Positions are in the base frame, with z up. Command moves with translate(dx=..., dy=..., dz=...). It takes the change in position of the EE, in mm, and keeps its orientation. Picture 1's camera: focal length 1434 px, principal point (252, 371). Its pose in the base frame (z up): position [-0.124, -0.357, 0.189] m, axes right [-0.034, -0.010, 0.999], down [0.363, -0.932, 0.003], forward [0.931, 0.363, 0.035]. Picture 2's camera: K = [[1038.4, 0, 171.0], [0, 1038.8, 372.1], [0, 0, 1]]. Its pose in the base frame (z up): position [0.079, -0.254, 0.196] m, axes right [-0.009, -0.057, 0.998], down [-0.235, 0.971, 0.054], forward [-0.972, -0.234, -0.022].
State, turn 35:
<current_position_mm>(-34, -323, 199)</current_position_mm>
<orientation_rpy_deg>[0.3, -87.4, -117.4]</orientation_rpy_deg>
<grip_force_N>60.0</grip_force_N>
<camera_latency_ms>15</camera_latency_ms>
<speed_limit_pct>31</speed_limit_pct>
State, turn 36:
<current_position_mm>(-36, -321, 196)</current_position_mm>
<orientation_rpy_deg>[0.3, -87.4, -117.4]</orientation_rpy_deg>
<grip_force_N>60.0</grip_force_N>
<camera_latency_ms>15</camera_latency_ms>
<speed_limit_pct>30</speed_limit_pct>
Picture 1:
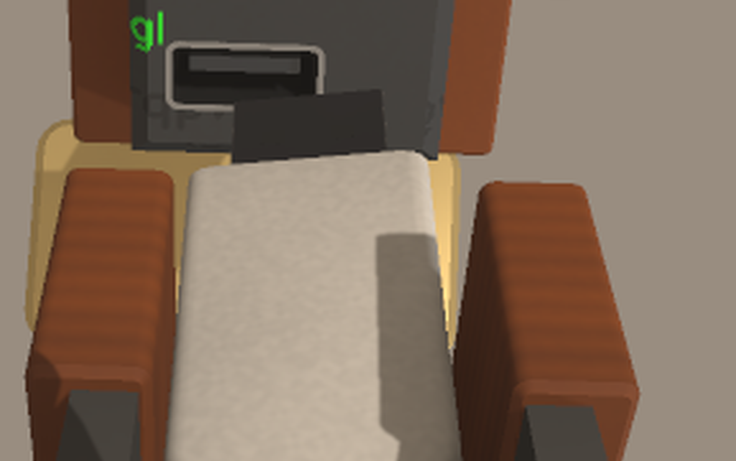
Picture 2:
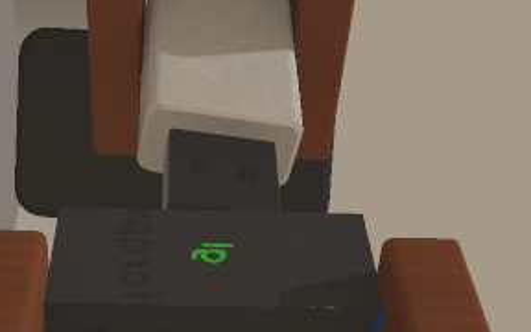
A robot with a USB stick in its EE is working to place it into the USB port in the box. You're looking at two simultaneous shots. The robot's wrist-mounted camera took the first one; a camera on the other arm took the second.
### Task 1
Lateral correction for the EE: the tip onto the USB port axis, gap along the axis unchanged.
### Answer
translate(dx=1, dy=0, dz=-5)
